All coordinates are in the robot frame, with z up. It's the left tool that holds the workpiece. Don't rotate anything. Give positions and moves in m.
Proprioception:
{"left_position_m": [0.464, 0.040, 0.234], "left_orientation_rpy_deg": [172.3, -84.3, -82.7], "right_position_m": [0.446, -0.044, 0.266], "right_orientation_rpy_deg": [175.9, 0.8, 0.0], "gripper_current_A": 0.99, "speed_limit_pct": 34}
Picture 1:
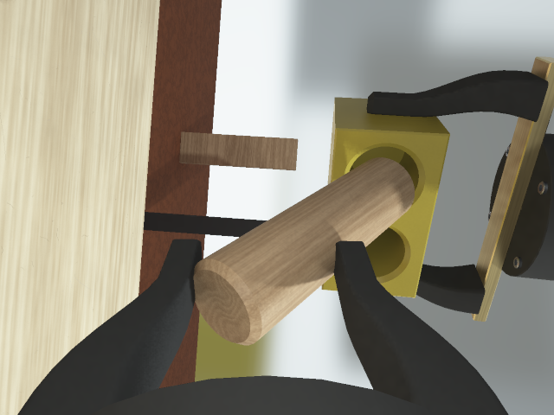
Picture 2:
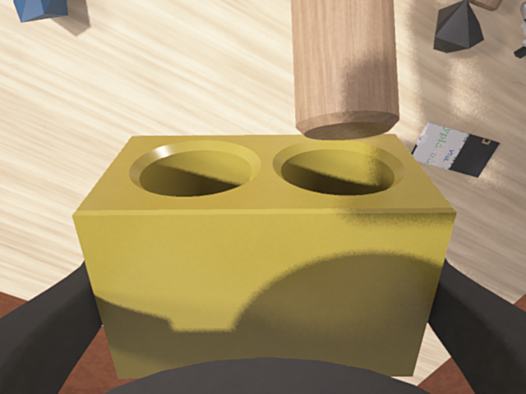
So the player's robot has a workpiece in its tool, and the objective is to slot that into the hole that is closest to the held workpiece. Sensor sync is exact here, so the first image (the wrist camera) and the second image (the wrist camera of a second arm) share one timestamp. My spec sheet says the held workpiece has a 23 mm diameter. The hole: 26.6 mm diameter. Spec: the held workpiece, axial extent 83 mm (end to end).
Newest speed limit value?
34%
